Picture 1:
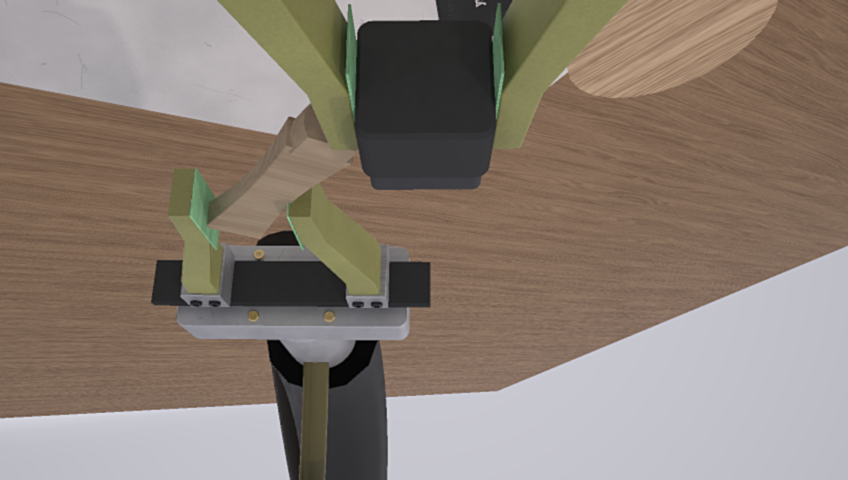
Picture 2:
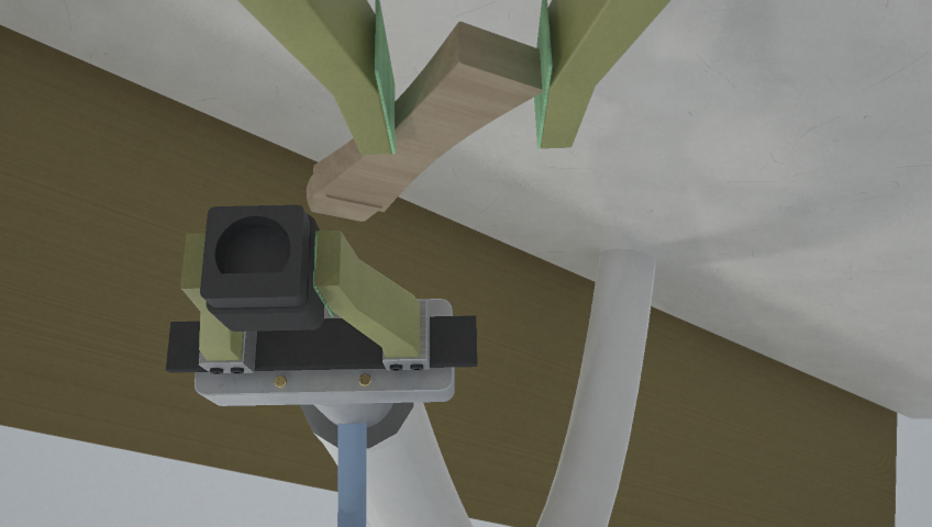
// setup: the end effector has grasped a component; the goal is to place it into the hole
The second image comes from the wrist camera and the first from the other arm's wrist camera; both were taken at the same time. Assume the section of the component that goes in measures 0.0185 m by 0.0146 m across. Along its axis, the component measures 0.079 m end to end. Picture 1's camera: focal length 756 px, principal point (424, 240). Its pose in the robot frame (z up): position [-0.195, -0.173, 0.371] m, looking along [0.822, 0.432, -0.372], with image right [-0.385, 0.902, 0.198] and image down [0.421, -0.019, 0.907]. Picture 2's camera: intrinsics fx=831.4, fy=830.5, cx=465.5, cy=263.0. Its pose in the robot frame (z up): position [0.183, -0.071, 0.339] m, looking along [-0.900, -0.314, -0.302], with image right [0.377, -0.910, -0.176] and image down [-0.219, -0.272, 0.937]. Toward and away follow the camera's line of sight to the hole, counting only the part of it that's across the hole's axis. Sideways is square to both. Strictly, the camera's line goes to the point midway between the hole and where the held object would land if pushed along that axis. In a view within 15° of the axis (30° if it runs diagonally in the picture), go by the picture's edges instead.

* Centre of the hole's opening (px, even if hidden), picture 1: (425, 140)
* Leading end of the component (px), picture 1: (333, 128)
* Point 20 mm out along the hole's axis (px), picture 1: (425, 174)
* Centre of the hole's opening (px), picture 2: (252, 250)
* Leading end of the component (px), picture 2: (337, 199)
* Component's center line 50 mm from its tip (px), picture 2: (429, 120)
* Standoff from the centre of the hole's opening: 11.4 mm
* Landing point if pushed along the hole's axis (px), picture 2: (344, 215)
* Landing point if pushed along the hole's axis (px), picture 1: (328, 107)
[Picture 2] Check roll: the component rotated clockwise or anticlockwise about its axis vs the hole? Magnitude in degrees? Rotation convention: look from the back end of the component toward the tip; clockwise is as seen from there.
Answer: Anticlockwise, 1 degree
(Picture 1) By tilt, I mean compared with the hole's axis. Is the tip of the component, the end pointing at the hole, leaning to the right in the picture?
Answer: Yes
